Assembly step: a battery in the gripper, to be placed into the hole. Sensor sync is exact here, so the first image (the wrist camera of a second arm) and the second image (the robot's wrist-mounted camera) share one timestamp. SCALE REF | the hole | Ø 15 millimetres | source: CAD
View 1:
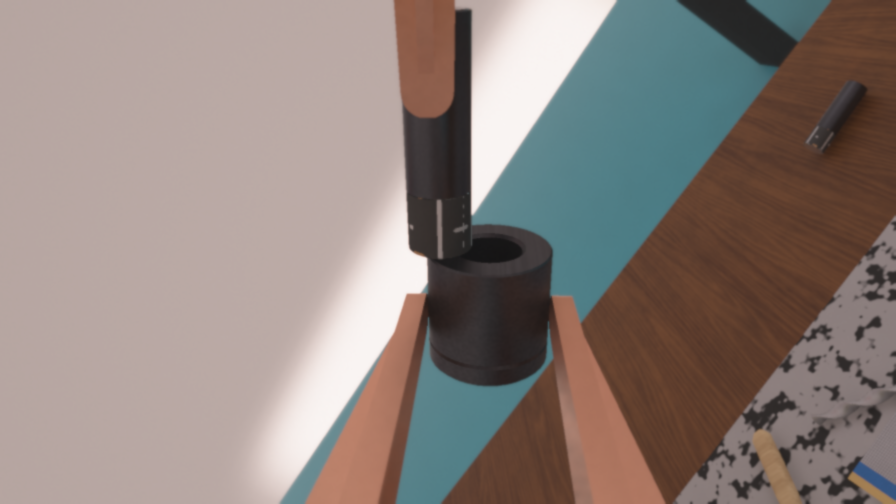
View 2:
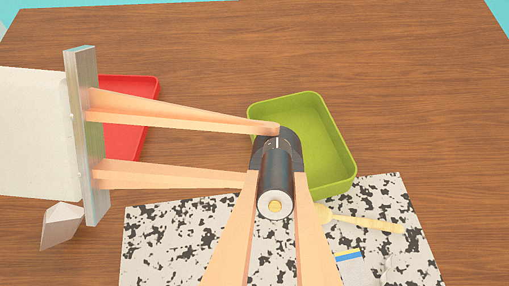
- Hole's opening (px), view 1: [489, 247]
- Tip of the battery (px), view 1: [440, 246]
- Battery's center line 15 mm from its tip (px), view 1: [438, 183]
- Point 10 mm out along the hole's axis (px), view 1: [489, 205]
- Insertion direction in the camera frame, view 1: [0.01, 0.91, 0.42]
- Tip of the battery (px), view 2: [277, 150]
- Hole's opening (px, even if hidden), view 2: [276, 169]
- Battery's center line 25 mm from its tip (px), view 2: [276, 173]
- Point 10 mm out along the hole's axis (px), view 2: [275, 179]
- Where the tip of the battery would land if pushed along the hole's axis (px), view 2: [277, 149]
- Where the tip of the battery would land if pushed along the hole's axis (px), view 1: [440, 247]
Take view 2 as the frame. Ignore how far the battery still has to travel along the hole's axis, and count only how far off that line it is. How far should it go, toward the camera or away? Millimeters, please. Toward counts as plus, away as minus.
-11.1 mm
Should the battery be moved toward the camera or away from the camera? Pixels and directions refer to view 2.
away from the camera
